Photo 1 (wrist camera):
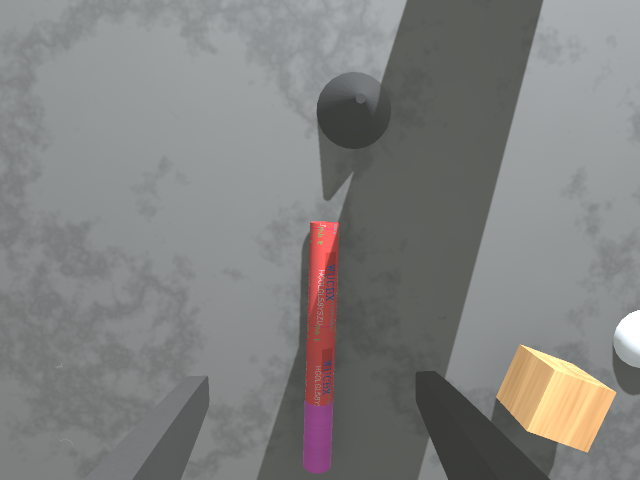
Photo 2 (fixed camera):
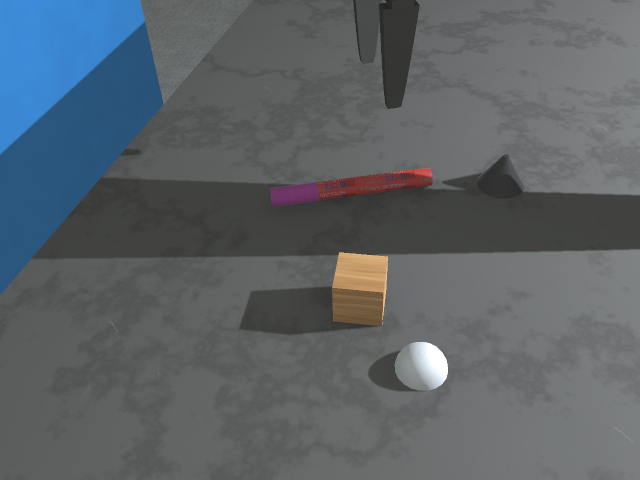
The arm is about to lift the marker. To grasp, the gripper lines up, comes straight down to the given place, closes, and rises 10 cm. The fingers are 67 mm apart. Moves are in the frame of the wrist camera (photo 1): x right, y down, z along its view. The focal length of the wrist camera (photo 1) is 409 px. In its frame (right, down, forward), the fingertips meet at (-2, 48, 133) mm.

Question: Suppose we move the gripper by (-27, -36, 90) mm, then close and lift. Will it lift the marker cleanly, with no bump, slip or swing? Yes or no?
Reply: No
